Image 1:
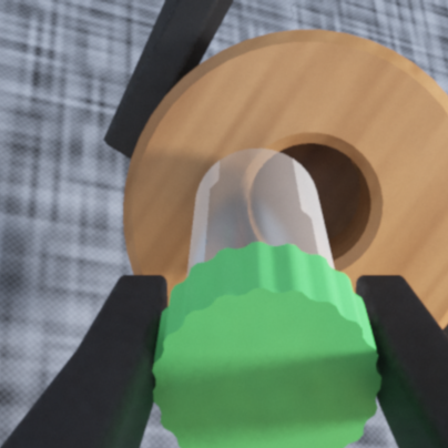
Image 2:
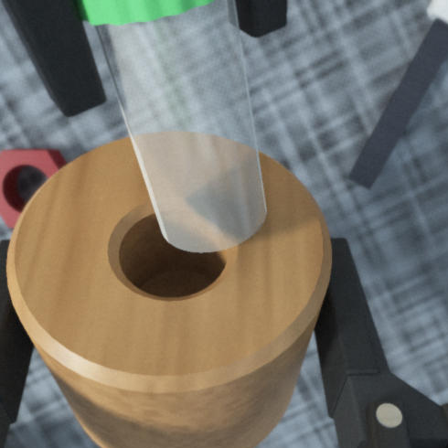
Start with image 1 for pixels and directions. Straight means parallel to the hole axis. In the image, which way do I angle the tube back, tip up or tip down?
Tip down
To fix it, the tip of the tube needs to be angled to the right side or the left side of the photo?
It needs to be angled to the right side.
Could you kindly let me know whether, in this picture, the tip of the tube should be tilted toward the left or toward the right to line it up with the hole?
The tip should be tilted toward the right.
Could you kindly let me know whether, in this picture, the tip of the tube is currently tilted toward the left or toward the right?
The tip is tilted toward the left.
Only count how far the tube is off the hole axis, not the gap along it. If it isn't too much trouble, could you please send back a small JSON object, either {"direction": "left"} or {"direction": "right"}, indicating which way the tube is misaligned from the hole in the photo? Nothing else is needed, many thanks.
{"direction": "left"}
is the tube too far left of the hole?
yes
